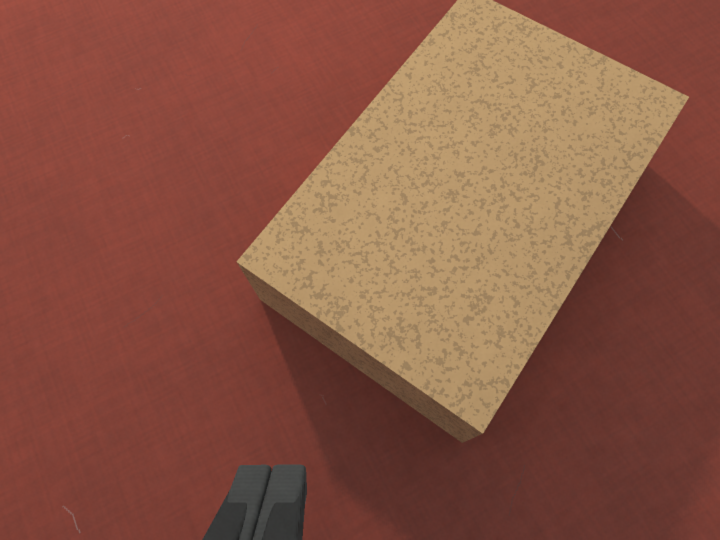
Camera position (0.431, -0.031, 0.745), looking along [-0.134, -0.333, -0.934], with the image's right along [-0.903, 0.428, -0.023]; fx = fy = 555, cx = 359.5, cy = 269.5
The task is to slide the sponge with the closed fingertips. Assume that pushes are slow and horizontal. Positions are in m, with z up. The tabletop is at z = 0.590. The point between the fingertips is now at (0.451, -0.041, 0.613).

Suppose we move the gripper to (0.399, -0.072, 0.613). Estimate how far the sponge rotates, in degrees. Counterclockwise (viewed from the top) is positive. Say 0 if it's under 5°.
0

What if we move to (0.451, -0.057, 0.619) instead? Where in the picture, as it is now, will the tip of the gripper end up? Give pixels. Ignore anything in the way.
(240, 407)
